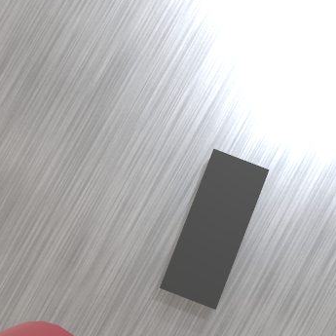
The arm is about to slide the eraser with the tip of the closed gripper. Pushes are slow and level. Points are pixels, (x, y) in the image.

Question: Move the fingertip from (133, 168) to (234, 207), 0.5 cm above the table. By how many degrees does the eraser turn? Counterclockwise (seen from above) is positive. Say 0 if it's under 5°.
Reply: -42
